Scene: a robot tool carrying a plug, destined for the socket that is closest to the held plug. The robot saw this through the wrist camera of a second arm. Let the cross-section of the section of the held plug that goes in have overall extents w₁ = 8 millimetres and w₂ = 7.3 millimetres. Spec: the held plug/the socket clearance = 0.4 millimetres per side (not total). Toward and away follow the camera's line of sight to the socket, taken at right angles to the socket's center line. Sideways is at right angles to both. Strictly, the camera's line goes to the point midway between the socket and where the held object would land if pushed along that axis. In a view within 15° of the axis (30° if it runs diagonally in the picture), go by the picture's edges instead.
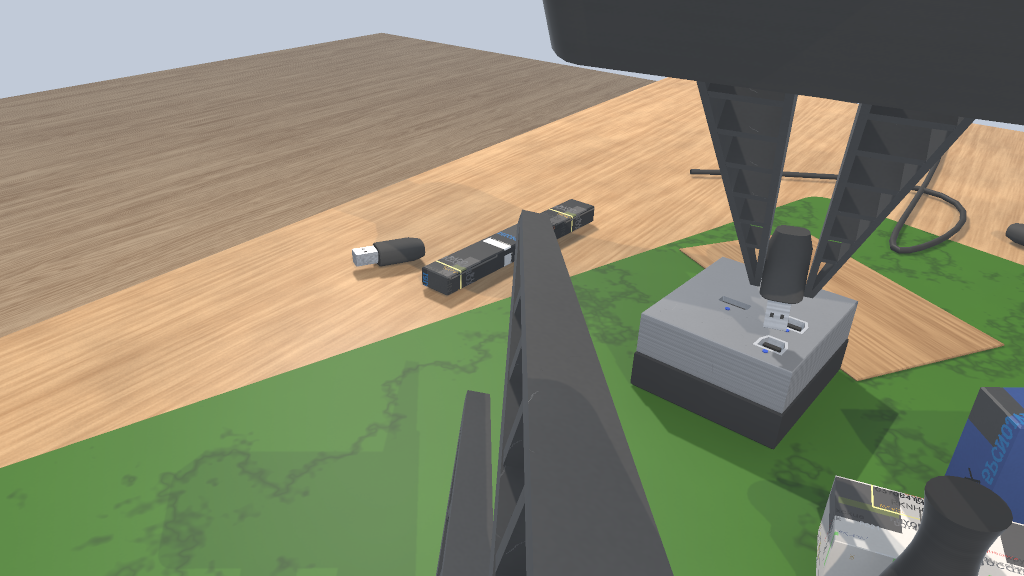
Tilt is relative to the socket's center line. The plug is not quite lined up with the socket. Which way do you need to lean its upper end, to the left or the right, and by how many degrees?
To the right, 2°

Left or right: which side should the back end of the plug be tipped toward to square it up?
Right

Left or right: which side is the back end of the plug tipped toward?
Left

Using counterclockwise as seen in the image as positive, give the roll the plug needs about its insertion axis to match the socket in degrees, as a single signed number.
-16
